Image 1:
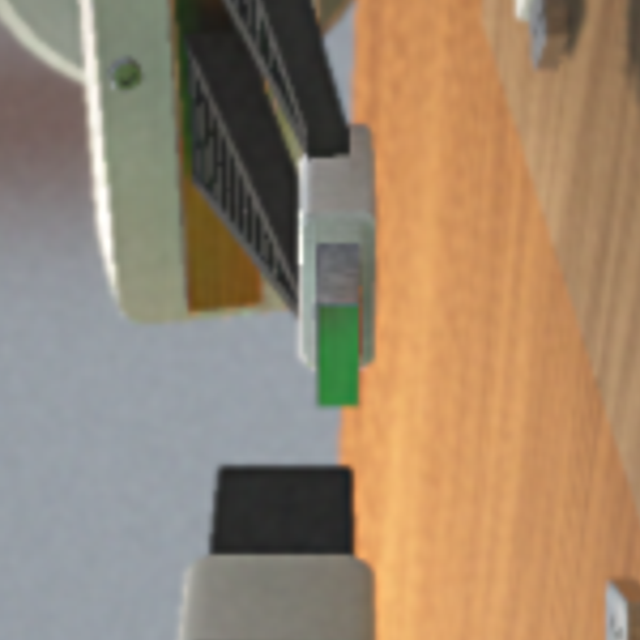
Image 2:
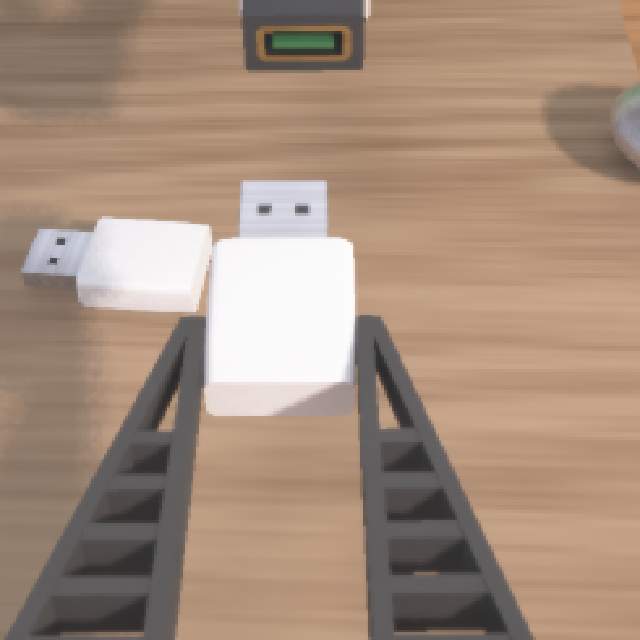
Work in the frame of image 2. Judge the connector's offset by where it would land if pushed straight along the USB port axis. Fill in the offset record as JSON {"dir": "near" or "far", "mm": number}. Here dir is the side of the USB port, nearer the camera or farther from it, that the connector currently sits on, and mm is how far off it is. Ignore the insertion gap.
{"dir": "far", "mm": 4}
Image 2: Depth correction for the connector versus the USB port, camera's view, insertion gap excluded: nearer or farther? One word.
nearer
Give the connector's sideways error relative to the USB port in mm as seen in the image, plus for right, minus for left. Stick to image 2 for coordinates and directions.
-3 mm
